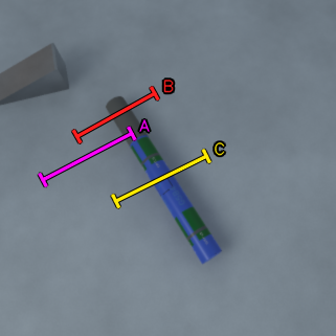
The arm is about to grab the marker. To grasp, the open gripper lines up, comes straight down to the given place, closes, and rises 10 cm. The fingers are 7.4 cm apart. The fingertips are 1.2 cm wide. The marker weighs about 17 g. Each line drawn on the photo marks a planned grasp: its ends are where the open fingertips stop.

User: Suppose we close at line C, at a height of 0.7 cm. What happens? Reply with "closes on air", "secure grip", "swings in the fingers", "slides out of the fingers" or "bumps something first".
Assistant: secure grip
